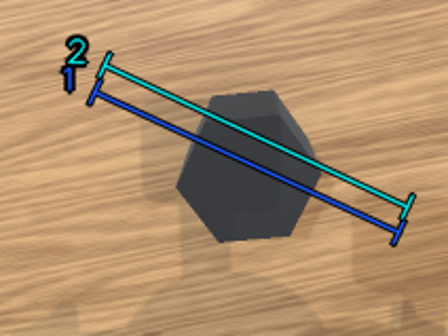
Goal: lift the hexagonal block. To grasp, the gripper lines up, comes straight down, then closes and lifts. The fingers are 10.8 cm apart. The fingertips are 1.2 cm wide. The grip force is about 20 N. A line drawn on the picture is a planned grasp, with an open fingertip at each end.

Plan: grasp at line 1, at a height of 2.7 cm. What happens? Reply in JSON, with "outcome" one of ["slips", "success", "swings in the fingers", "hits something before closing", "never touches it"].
{"outcome": "success"}
